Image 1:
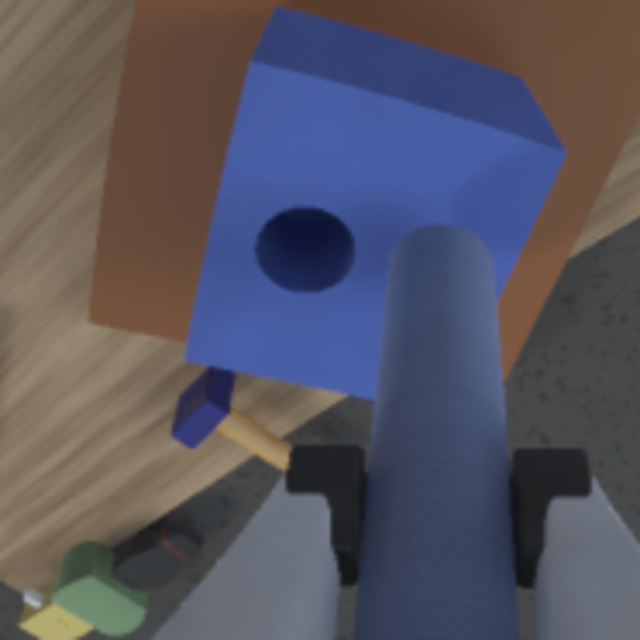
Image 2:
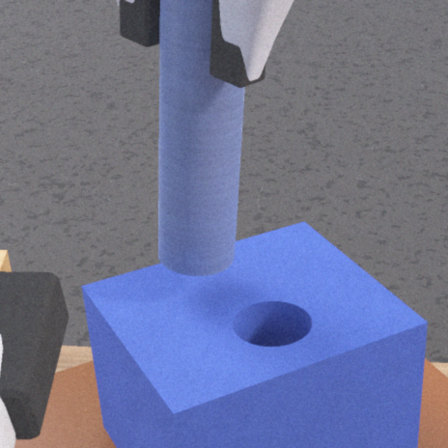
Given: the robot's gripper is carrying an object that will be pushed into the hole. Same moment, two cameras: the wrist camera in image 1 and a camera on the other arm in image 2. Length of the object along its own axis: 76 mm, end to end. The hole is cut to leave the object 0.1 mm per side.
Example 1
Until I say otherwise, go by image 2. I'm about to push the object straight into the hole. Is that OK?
No. Swing the object's back end 5° left and 2° away from the camera, pivoting on its tip. Move the object 16.2 mm right and 16.0 mm towards the camera. Then guide it straight in.

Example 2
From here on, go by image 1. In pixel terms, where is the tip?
[440, 269]

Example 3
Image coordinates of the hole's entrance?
[305, 251]

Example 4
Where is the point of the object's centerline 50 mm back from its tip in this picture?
[438, 499]

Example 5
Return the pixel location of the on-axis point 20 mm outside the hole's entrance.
[299, 314]

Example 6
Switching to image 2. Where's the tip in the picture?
[196, 255]

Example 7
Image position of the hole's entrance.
[272, 323]

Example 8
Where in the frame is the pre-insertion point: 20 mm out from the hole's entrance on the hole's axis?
[270, 244]

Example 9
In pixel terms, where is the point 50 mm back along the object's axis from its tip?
[203, 43]

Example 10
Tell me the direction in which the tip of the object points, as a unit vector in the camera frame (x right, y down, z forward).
[-0.08, 0.82, 0.57]

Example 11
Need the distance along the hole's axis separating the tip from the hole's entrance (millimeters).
8.9 mm

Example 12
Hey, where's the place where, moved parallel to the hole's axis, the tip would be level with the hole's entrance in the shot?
[198, 287]

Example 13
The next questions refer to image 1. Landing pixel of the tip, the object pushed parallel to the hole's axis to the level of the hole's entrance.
[436, 243]
